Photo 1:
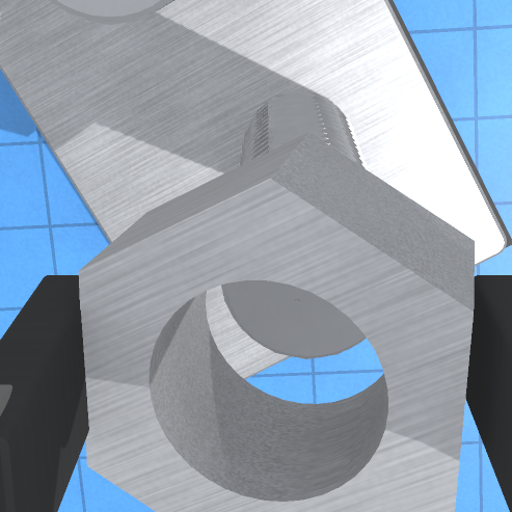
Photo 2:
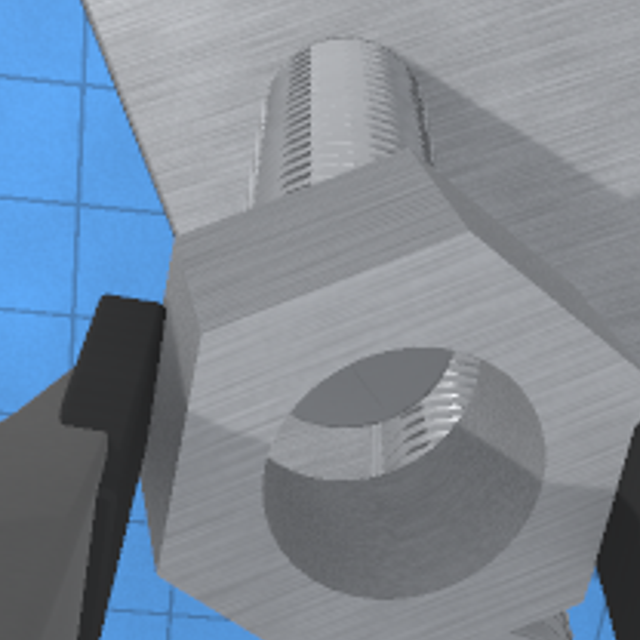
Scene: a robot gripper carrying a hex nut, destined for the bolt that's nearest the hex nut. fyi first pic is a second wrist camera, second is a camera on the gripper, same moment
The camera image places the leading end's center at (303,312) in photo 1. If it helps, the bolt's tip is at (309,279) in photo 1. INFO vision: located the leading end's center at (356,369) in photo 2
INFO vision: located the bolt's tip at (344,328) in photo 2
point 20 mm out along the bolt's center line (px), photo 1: (314,347)
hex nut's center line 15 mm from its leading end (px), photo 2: (391,446)
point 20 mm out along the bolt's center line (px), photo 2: (344,418)
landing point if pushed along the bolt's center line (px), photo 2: (355,327)
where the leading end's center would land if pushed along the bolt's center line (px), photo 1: (301,282)
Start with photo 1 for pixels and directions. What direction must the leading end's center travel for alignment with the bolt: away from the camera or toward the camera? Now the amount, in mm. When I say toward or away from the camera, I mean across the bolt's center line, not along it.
0.3 mm toward
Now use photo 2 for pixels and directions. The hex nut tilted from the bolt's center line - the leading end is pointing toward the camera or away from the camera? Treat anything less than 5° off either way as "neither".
neither
